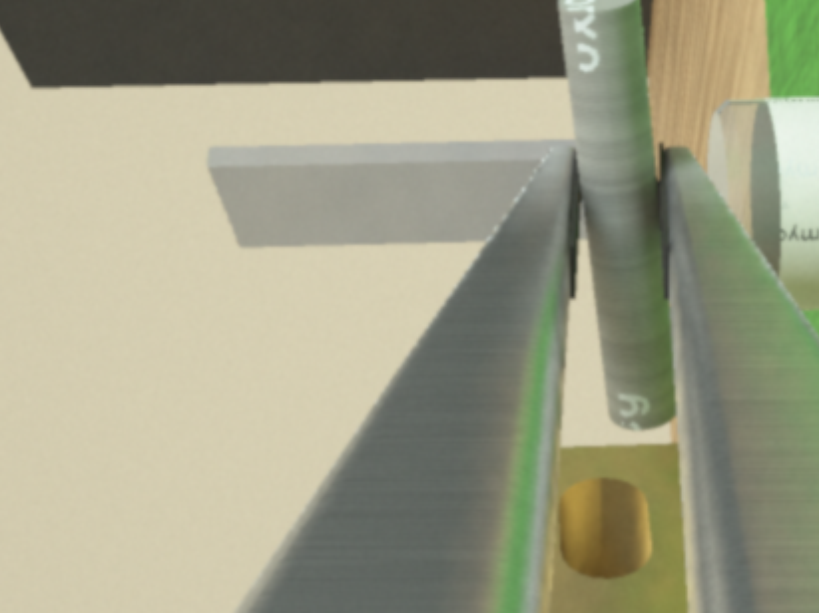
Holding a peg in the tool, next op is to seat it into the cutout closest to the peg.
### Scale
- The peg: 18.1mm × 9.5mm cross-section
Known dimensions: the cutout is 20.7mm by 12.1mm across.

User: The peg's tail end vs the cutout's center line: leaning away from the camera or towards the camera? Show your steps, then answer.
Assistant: If it were straight, the peg would be seen about 55° from end-on
It's seen about 57° from end-on
Its tail end leans 57 - 55 = 2° away from the camera, so its tip points towards the camera
Final answer: away
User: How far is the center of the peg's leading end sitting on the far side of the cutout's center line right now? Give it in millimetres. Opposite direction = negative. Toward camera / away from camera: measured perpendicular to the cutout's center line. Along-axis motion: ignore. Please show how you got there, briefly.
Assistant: Tip at (643, 392), cutout at (604, 526)
Gap along the axis ≈ 13.5 mm
Pushed straight in, it lands at (642, 472)
Its miss has a component of 53.8 px away from the camera
Scale that way ≈ 4.64 px/mm
Offset = 53.8 / 4.64 = 11.6 mm
Final answer: 11.6
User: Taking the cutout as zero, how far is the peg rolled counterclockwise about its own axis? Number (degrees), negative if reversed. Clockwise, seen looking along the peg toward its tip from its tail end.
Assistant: -3
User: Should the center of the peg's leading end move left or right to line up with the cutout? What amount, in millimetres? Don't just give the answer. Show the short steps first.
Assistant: Tip at (643, 392), cutout at (604, 526)
Gap along the axis ≈ 13.5 mm
Pushed straight in, it lands at (642, 472)
Its miss has a component of 37.4 px right
Scale that way ≈ 7.26 px/mm
Offset = 37.4 / 7.26 = 5.2 mm
Final answer: left, 5.2 mm
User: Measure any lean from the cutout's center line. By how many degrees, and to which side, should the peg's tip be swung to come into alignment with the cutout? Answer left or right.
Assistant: 6 degrees, left
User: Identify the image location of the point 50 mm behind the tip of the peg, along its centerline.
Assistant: (605, 53)
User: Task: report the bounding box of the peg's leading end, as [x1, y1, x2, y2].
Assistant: [608, 357, 678, 430]
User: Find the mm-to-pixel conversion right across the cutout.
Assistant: 7.4
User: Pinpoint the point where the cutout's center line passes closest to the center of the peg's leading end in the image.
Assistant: (604, 443)
